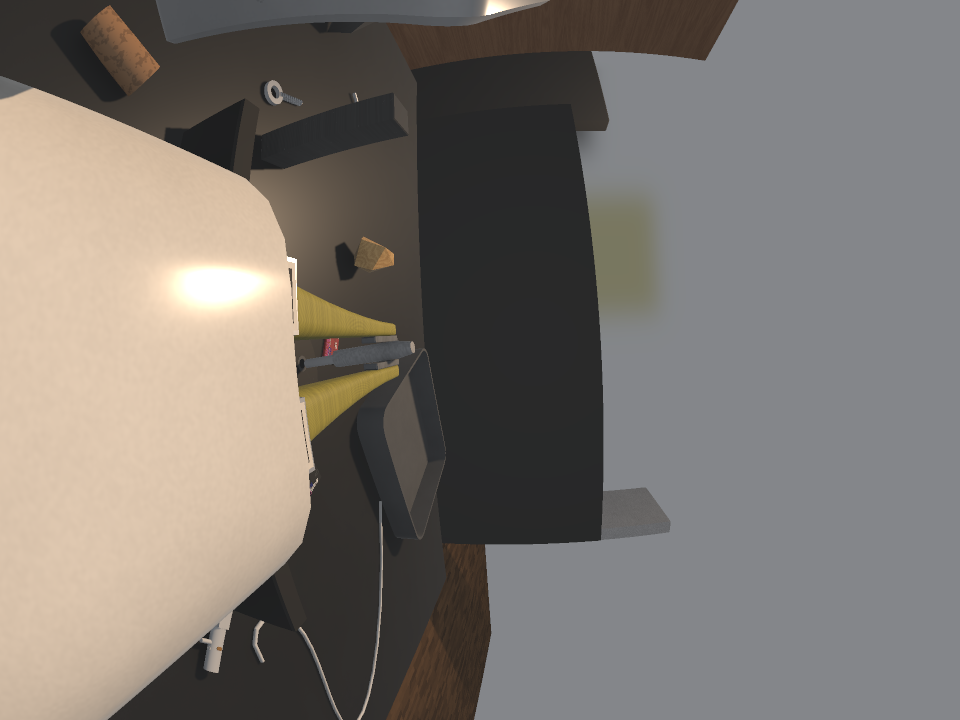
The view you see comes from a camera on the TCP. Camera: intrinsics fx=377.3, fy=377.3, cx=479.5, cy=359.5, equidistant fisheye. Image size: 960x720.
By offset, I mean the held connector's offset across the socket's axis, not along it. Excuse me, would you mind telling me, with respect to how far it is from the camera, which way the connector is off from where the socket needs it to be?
Too far from the camera
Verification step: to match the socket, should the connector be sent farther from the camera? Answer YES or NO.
NO
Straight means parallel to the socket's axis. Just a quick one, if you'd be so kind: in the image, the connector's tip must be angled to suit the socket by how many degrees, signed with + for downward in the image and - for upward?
-4°
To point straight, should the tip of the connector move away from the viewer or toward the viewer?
toward
